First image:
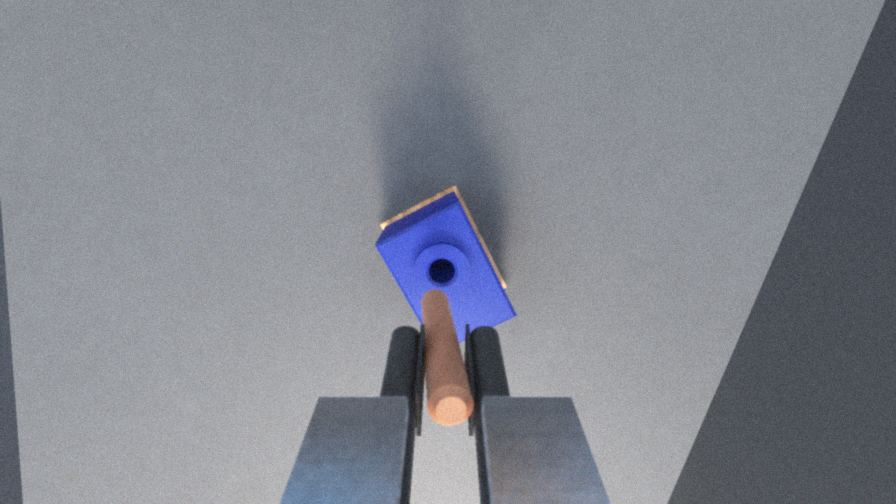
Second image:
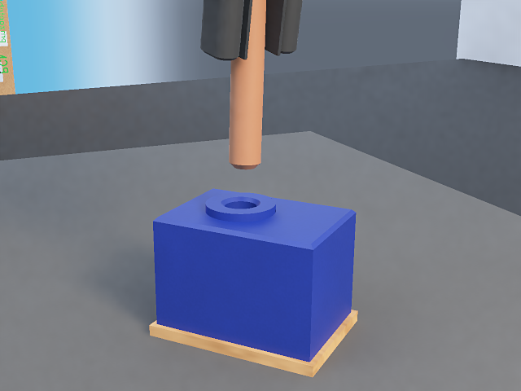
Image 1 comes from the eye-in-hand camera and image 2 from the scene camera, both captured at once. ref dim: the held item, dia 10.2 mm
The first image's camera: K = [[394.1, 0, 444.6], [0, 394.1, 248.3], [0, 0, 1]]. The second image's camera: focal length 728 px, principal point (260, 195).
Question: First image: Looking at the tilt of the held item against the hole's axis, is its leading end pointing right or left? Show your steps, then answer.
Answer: Leading end at (434, 300)
50 mm back along its center line: (445, 372)
If it were straight, that would be at (435, 376)
The difference has a component of 9.7 px right
At about 3.95 px/mm, that's 9.7 / 3.95 = 2.5 mm
Its back end leans asin(2.5 / 50) = 3° that way, so its leading end points left
Answer: left

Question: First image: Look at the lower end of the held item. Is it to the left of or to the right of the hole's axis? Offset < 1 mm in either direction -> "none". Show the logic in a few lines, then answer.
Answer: Leading end at (434, 300), hole at (442, 272)
Gap along the axis ≈ 14.1 mm
Pushed straight in, it lands at (434, 287)
Its miss has a component of 8.3 px left
Scale that way ≈ 2.45 px/mm
Offset = 8.3 / 2.45 = 3.4 mm
Answer: left

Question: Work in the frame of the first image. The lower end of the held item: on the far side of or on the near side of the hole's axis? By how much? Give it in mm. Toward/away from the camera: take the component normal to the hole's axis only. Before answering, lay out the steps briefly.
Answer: The first image: leading end at (434, 300), hole at (442, 272)
The second image: leading end at (244, 167), hole at (240, 202)
Let g be the gap along the axis, d the offset away from the first image's camera, and s the offset to the right in the first image
s ≈ -3.4 mm
In the first image it looks 10.4 mm out along the axis: 0.31 g + 0.95 d + 0.03 s = 10.4
In the second image it looks 11.2 mm out along the axis: 0.95 g - 0.24 d + 0.19 s = 11.2
Solving: g = 14.1 mm, d = 6.5 mm
Answer: far side, 6.5 mm

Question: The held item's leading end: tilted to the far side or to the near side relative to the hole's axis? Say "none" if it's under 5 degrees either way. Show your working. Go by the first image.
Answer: Leading end at (434, 300)
50 mm back along its center line: (445, 372)
If it were straight, that would be at (435, 376)
The difference has a component of 3.2 px to the near side
At about 3.49 px/mm, that's 3.2 / 3.49 = 0.9 mm
Its back end leans asin(0.9 / 50) = 1° that way, so its leading end points to the far side
Answer: none
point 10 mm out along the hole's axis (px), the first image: (442, 280)
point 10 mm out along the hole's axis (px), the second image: (240, 173)
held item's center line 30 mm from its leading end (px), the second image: (247, 71)
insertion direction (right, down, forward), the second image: [-0.01, 0.95, 0.30]
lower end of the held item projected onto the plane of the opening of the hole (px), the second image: (244, 209)

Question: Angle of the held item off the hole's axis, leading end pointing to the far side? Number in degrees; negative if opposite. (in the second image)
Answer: -3

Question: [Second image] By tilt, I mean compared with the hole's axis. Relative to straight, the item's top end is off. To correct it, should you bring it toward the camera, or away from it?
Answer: toward
